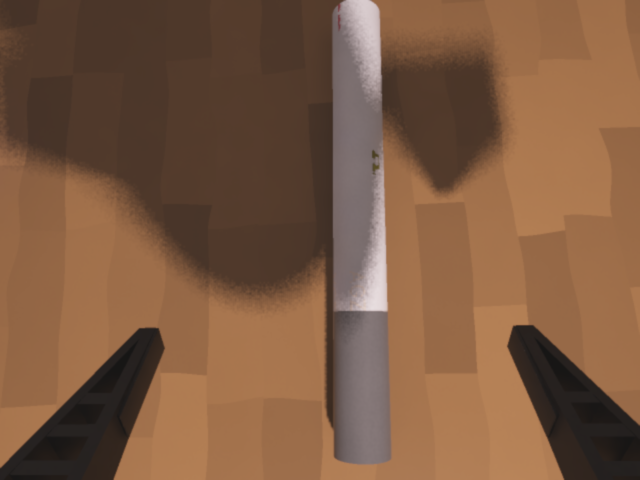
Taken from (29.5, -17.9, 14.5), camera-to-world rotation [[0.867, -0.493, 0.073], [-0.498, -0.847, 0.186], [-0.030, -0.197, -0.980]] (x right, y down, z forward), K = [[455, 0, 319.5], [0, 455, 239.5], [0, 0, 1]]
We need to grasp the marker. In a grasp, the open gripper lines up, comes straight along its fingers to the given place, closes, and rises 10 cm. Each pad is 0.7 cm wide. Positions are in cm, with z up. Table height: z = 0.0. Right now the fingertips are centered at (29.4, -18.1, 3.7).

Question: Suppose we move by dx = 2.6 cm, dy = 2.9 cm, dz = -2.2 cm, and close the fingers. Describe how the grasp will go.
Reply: It slips out of the fingers as they lift.
